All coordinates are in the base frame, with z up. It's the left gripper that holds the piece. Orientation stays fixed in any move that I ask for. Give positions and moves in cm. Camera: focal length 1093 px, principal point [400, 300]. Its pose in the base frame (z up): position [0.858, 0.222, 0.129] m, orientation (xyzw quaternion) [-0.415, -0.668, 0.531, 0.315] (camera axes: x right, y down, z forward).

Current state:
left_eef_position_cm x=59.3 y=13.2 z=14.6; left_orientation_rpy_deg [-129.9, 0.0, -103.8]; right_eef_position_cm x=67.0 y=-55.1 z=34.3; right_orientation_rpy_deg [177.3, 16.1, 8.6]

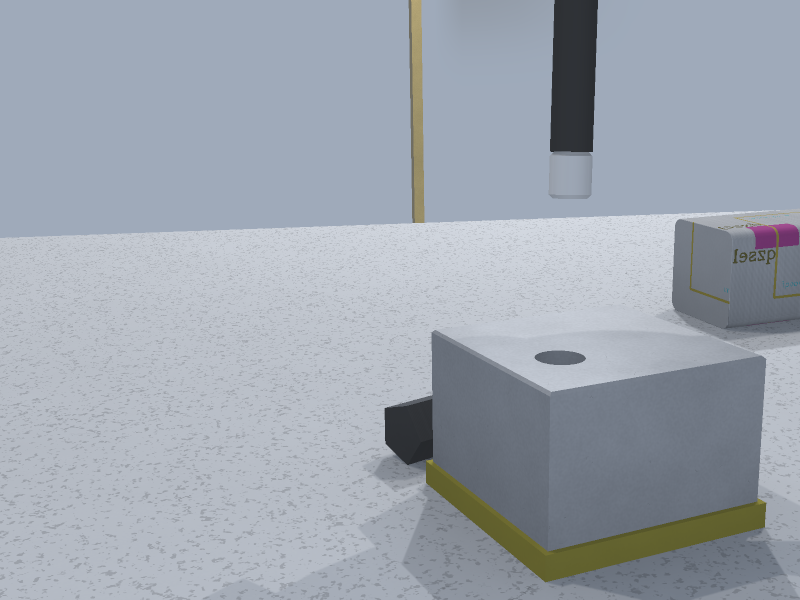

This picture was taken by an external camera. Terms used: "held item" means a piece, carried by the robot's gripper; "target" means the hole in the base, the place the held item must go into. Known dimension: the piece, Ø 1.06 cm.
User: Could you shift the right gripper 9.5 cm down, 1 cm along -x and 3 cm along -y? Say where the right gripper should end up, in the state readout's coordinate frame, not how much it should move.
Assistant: x=66.0 y=-58.1 z=24.8
